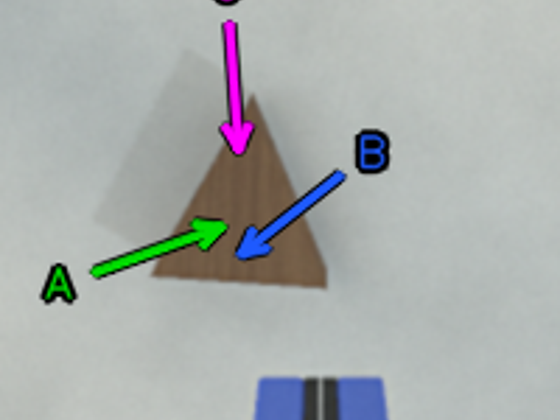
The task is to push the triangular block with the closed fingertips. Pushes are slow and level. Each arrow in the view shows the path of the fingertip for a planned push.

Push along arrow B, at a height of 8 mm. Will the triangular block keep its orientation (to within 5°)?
No.
